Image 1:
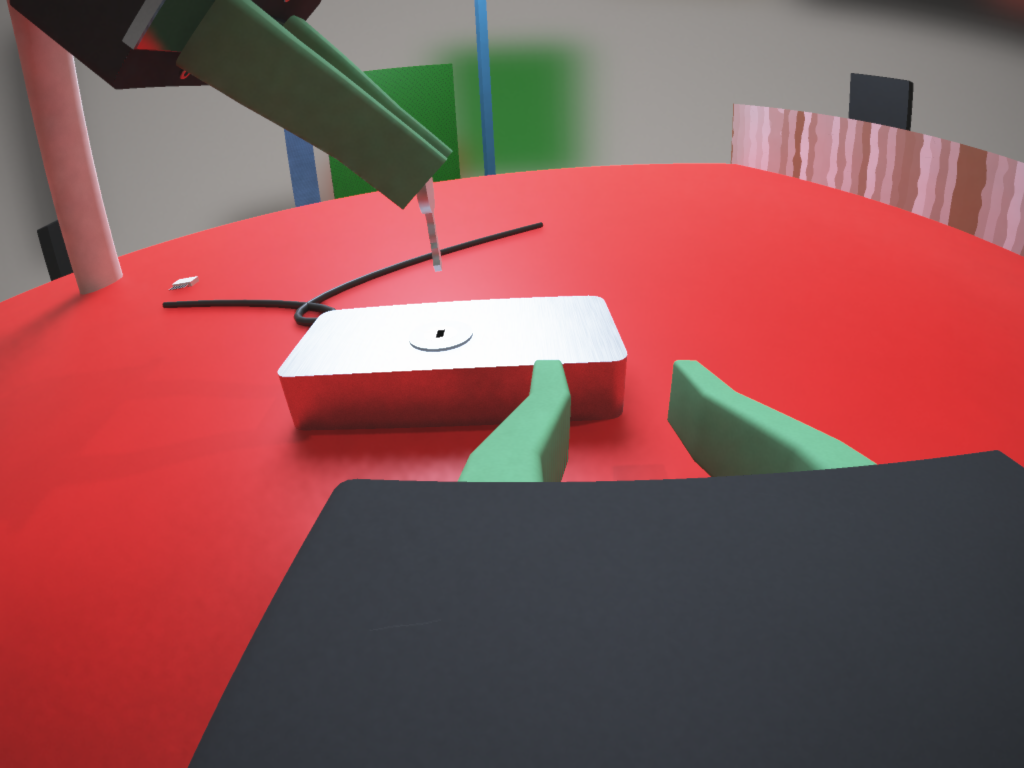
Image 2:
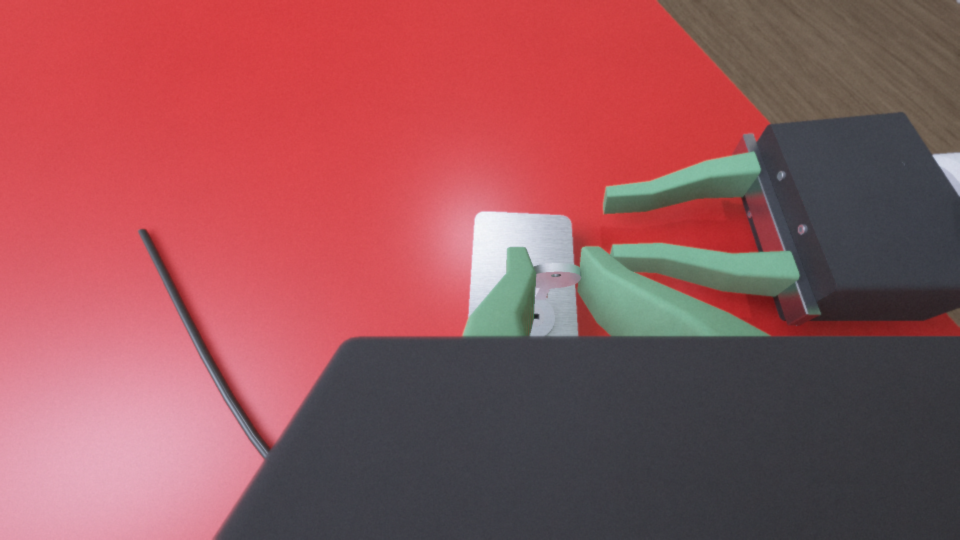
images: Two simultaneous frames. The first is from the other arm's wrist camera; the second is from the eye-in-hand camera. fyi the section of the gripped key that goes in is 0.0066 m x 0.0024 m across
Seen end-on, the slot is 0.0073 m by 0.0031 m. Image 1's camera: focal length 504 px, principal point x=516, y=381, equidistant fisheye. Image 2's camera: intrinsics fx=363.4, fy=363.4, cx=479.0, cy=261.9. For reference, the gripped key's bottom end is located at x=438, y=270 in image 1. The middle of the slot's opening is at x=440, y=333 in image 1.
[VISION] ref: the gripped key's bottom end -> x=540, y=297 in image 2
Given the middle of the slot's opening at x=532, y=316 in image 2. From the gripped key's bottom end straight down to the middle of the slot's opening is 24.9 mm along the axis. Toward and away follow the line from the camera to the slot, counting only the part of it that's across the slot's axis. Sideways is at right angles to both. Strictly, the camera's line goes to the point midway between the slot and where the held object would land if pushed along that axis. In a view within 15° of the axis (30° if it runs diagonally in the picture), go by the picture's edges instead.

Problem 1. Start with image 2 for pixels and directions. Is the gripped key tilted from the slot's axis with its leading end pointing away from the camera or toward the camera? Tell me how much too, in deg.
away, 3.0 deg
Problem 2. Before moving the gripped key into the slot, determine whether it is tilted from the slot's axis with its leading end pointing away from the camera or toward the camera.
away
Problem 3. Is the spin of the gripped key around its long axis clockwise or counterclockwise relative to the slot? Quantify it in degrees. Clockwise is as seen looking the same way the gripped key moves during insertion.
counterclockwise, 3.1 deg
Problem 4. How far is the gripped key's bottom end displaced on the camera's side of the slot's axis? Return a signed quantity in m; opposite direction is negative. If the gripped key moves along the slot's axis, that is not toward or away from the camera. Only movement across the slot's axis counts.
-0.002
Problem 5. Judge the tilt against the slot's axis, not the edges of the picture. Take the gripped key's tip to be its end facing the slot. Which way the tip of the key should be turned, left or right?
It should be turned to the right.
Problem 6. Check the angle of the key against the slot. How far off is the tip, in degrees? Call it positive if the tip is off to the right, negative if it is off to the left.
-1.6°
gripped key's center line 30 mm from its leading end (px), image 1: x=425, y=187
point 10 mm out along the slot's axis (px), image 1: x=437, y=309
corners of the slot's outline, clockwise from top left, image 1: x=437, y=329, x=445, y=329, x=443, y=337, x=435, y=338
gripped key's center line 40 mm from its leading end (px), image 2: x=556, y=270
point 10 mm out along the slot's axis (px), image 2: x=535, y=310
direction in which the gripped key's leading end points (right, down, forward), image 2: [0.00, 0.36, 0.93]
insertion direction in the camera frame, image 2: [0.00, 0.41, 0.91]
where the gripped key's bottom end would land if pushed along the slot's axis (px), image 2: x=533, y=312
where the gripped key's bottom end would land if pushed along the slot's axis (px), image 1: x=446, y=333
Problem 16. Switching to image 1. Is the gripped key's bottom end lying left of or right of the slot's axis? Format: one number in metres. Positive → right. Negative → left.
0.002
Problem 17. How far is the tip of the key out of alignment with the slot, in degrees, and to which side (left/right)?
3.4 degrees, right
